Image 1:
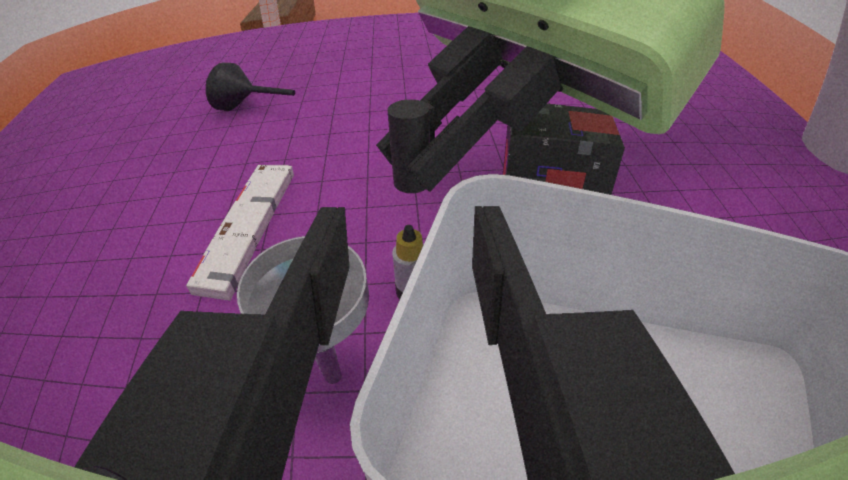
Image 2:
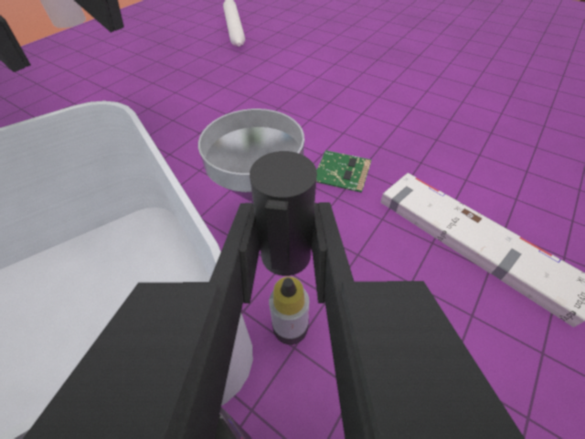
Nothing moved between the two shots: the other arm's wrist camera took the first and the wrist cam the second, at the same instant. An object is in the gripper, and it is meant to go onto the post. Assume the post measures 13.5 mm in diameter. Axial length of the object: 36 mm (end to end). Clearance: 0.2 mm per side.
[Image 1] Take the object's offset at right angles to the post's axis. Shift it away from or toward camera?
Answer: Toward
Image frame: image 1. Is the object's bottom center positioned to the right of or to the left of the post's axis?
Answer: right
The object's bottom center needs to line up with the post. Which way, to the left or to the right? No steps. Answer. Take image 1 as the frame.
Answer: left
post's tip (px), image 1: (408, 227)
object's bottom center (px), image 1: (412, 182)
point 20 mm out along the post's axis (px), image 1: (406, 193)
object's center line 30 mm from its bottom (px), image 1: (409, 121)
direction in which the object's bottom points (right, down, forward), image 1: [0.04, 0.72, 0.69]
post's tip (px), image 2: (288, 282)
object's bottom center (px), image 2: (286, 254)
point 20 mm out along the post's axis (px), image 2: (286, 253)
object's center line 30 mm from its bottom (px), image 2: (283, 189)
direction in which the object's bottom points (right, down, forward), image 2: [0.01, 0.62, 0.78]
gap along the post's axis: 24 mm
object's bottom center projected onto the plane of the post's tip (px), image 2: (288, 290)
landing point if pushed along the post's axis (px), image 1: (414, 224)
